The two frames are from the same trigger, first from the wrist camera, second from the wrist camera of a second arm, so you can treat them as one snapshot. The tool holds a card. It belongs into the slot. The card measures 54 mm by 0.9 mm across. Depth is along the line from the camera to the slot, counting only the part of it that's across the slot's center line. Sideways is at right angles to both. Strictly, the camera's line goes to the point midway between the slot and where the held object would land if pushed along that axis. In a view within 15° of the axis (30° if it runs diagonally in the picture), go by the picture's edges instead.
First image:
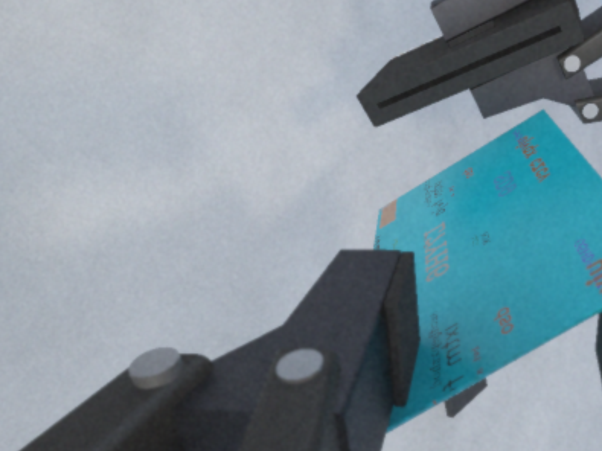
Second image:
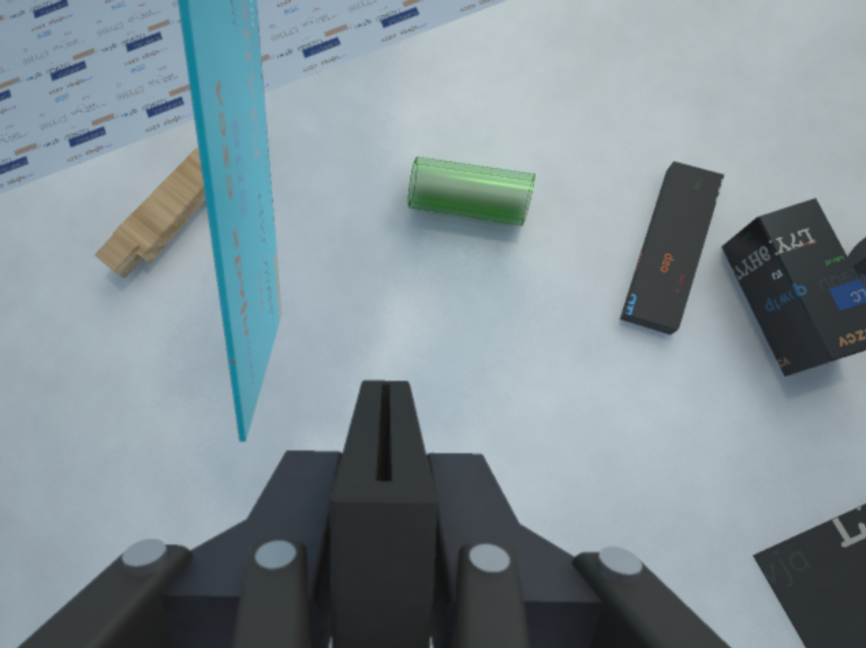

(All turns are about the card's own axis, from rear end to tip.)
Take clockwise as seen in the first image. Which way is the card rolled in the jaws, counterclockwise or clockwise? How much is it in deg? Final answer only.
counterclockwise, 31°

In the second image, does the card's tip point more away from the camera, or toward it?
away

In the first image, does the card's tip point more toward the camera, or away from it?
away
